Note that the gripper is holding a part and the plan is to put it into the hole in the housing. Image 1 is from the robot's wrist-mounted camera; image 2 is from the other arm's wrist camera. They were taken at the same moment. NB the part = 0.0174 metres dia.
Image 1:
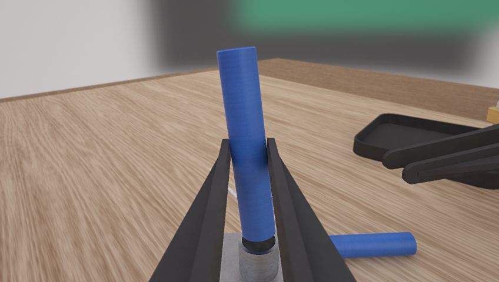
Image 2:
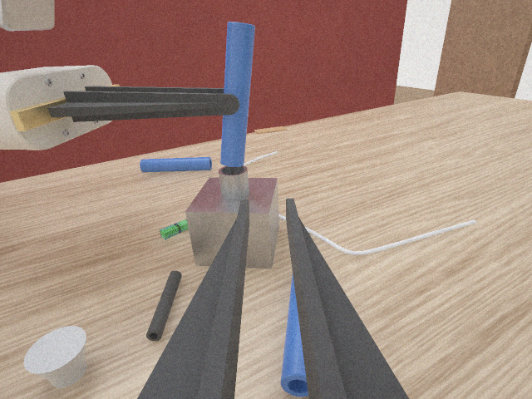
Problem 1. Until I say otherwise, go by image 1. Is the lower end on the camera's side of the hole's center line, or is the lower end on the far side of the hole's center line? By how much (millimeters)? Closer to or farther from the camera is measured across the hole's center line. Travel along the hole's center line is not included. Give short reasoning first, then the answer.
Image 1: lower end at (258, 231), hole at (258, 239)
Image 2: lower end at (232, 163), hole at (233, 169)
Let g be the gap along the axis, d the offset away from image 1's camera, and s the offset to the right in image 1
s ≈ 0.1 mm
In image 1 it looks 3.9 mm out along the axis: 0.75 g + 0.66 d = 3.9
In image 2 it looks 0.0 mm across the axis (right is positive): 0.94 d - 0.33 s = 0.0
Solving: g = 5.2 mm, d = 0.0 mm
Final answer: 0.0 mm
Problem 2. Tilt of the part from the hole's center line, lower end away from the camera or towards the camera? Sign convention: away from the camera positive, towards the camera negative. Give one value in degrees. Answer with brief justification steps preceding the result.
Lower end at (258, 231)
50 mm back along its center line: (247, 138)
If it were straight, that would be at (258, 143)
The difference has a component of 5.8 px away from the camera
At about 0.85 px/mm, that's 5.8 / 0.85 = 6.8 mm
Its top leans asin(6.8 / 50) = 8° that way, so its lower end points towards the camera
Final answer: -8
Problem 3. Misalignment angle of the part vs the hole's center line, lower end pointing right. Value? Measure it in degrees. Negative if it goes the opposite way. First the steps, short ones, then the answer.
Lower end at (258, 231)
50 mm back along its center line: (247, 138)
If it were straight, that would be at (258, 143)
The difference has a component of 11.2 px left
At about 2.17 px/mm, that's 11.2 / 2.17 = 5.2 mm
Its top leans asin(5.2 / 50) = 6° that way, so its lower end points right
Final answer: +6
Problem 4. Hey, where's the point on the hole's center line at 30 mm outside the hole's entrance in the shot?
(258, 190)
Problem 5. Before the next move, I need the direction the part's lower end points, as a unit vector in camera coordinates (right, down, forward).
[0.12, 0.96, 0.26]
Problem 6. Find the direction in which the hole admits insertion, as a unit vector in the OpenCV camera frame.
[0.02, 0.92, 0.39]
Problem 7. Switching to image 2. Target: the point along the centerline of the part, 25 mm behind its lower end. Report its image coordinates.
(234, 129)
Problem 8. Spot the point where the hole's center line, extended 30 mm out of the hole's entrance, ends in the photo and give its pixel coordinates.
(228, 130)
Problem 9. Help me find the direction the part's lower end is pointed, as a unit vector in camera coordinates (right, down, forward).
[-0.11, 0.91, 0.40]
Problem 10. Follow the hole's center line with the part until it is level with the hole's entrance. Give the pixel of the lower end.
(232, 169)
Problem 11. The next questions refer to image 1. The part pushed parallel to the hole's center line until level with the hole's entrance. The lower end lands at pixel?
(258, 239)
